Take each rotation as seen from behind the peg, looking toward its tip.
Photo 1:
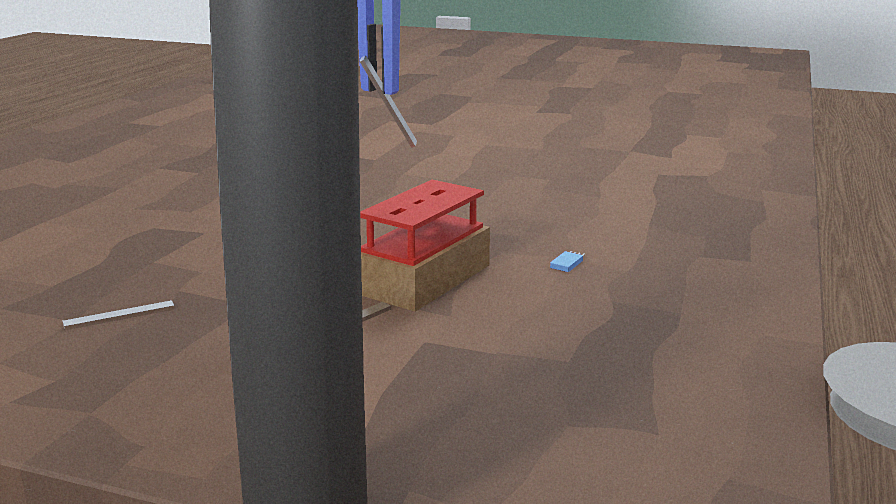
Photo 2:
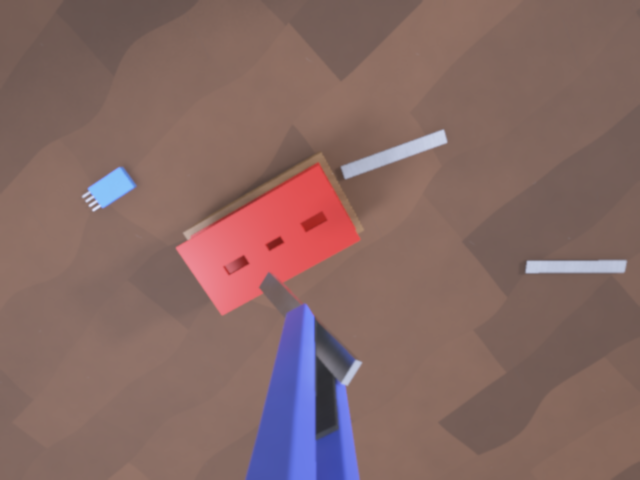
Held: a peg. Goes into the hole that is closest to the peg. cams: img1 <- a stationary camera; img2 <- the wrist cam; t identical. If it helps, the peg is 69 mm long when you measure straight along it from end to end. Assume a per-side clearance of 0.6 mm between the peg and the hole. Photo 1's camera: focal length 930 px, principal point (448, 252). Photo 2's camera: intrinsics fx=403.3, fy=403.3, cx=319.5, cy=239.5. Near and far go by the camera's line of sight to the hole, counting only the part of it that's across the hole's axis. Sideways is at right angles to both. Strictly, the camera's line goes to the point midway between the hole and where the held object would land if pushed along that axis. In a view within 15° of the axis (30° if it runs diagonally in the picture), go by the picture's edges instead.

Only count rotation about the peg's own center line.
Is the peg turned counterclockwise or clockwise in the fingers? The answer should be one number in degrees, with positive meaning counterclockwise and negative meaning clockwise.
29.1
